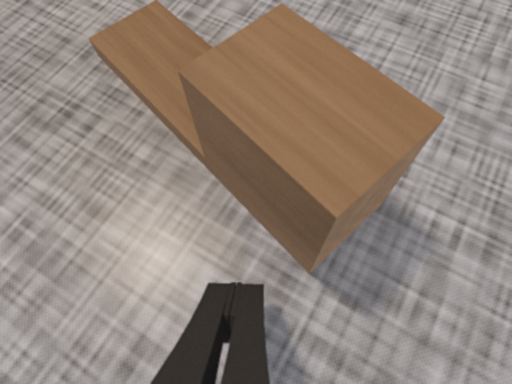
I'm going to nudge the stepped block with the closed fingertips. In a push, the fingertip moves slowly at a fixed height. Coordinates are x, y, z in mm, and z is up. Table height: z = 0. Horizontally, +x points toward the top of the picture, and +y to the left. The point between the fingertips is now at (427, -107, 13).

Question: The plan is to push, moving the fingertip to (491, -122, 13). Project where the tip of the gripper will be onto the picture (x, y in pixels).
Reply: (280, 128)

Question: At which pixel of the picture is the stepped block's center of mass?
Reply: (263, 129)

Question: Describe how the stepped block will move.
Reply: It slides, and turns counterclockwise by about 20° (seen from above).
